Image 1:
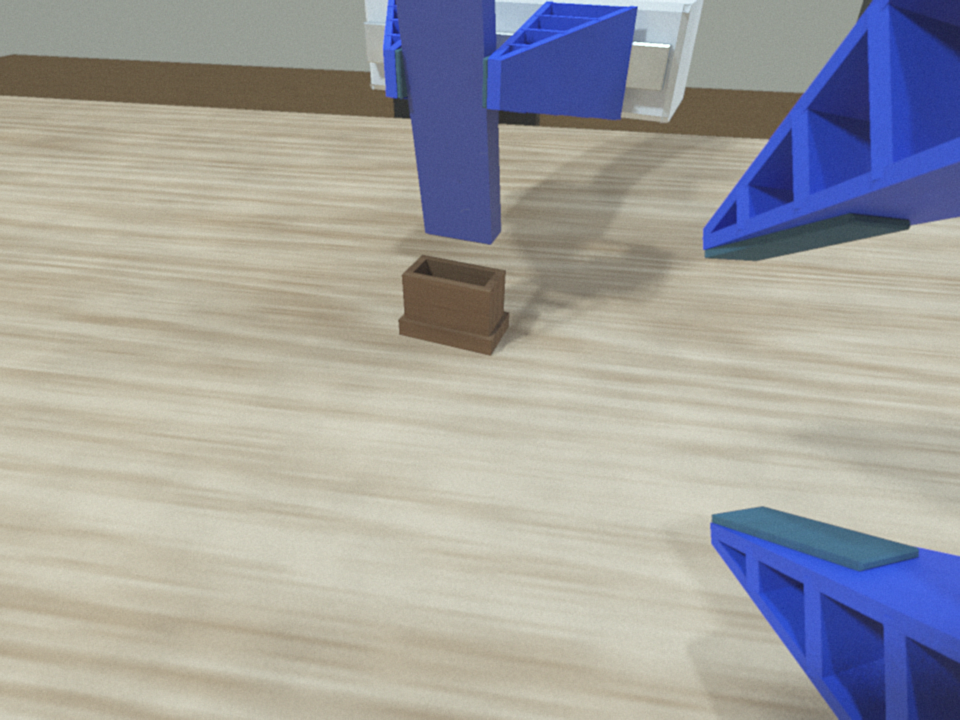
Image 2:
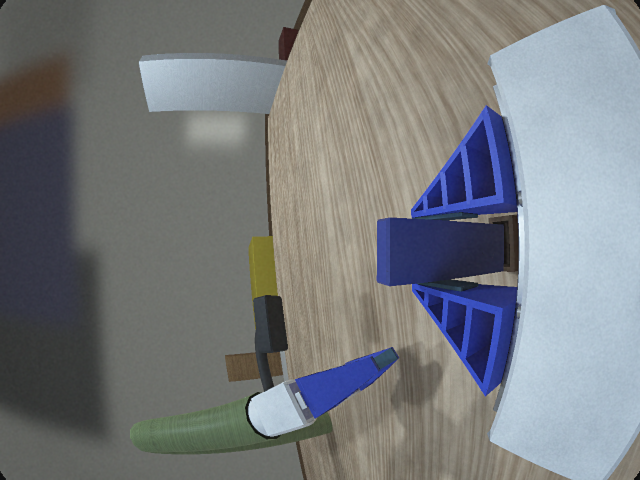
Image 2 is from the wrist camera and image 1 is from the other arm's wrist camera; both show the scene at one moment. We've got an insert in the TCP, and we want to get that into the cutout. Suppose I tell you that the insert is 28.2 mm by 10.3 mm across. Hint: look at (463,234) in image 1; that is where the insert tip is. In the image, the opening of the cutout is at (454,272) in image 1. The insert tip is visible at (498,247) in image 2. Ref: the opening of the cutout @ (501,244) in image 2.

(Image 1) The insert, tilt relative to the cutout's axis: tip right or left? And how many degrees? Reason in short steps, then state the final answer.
Tip at (463,234)
50 mm back along its center line: (453,102)
If it were straight, that would be at (463,97)
The difference has a component of 10.5 px left
At about 2.96 px/mm, that's 10.5 / 2.96 = 3.5 mm
Its back end leans asin(3.5 / 50) = 4° that way, so its tip points right
=> 4° right

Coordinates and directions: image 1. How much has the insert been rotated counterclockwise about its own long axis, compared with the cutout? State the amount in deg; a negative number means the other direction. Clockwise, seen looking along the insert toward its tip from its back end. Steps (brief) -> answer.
Across its tip, its midline runs from (433,229) to (493,240)
Matched to the cutout, that would run from (433,230) to (494,239)
So it's rolled about 2° clockwise
=> -2

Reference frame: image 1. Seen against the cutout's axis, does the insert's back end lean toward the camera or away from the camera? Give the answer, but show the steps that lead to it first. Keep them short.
If it were straight, the insert would be seen about 66° from end-on
It's seen about 60° from end-on
Its back end leans 66 - 60 = 6° toward the camera, so its tip points away from the camera
=> Toward

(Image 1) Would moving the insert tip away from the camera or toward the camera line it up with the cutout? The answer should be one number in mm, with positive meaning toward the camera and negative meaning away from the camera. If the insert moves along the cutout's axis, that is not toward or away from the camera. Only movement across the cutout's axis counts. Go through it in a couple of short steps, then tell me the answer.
Image 1: tip at (463,234), cutout at (454,272)
Image 2: tip at (498,247), cutout at (501,244)
Let g be the gap along the axis, d the offset away from image 1's camera, and s the offset to the right in image 1
s ≈ 3.6 mm
In image 1 it looks 14.5 mm out along the axis: 0.89 g + 0.46 d = 14.5
In image 2 it looks 2.4 mm out along the axis: 0.43 g - 0.85 d - 0.32 s = 2.4
Solving: g = 14.6 mm, d = 3.2 mm
=> 3.2
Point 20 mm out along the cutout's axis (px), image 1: (453,225)
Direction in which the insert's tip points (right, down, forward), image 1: [0.05, 0.74, 0.67]
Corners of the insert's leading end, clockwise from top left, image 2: (493,227), (503,226), (502,269), (493,268)
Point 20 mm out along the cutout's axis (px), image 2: (488,245)
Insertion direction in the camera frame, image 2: [0.92, -0.02, 0.38]
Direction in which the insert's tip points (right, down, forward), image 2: [0.96, 0.00, 0.26]
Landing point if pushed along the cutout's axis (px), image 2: (507,246)
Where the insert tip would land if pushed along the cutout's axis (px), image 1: (463,268)
